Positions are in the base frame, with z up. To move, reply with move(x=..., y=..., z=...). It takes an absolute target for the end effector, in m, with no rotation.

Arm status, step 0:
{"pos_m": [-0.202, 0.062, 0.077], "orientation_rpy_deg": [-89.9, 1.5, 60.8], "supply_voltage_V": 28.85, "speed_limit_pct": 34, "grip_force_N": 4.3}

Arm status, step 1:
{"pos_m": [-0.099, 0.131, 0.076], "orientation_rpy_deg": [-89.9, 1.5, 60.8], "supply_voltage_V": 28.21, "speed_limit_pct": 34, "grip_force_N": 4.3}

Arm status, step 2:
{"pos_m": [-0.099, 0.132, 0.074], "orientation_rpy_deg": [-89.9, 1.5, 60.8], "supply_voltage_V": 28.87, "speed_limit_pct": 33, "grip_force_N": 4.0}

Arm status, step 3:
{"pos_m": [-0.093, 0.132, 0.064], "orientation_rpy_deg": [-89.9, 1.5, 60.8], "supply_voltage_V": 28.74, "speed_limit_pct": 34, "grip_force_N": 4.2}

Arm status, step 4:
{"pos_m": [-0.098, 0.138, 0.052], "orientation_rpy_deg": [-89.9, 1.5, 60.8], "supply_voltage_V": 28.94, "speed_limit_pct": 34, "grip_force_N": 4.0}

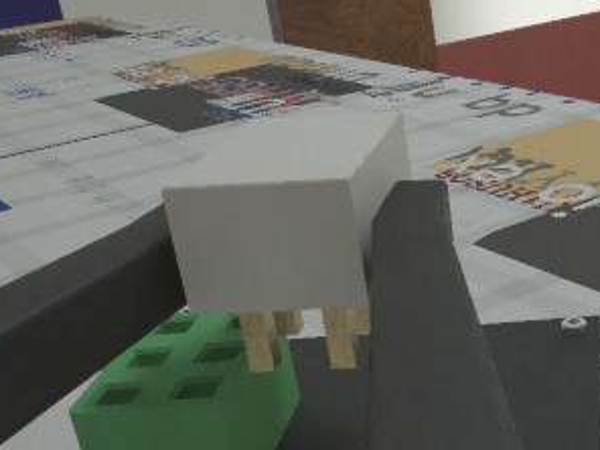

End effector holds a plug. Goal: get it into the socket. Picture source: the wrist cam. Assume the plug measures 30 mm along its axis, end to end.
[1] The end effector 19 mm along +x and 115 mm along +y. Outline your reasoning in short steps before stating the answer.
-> Now at [-0.098, 0.138, 0.052]
Move by [0.019, 0.115, 0.000]
x: -0.098 + 0.019 = -0.079
y: 0.138 + 0.115 = 0.253
z: 0.052 + 0.000 = 0.052
=> move(x=-0.079, y=0.253, z=0.052)
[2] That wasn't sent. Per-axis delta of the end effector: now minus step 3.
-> [-0.005, 0.006, -0.012]
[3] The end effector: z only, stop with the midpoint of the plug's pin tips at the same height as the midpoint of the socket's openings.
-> move(x=-0.098, y=0.138, z=0.050)
